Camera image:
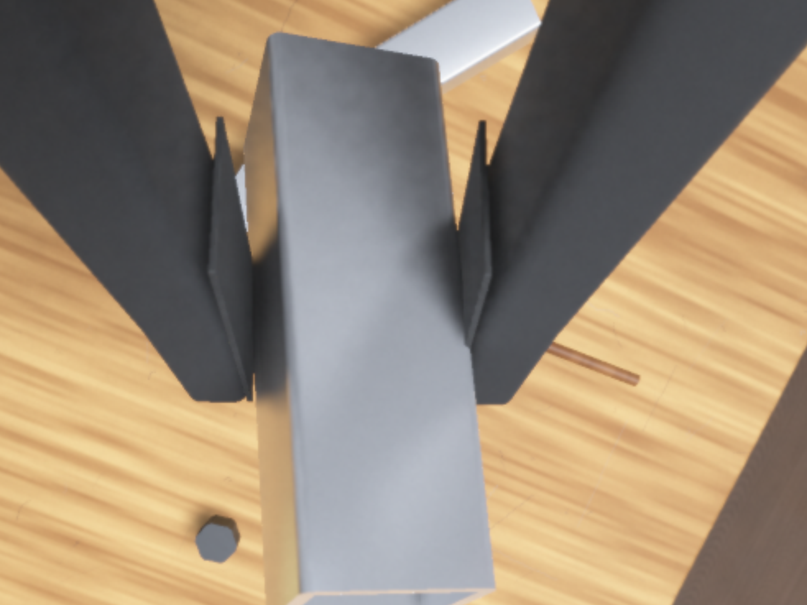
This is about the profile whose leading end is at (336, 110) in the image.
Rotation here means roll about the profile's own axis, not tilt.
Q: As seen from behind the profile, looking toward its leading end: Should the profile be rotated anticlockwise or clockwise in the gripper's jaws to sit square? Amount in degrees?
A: Anticlockwise, 16°
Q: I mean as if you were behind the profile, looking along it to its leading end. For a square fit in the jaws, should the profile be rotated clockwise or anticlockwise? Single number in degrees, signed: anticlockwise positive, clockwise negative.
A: 16
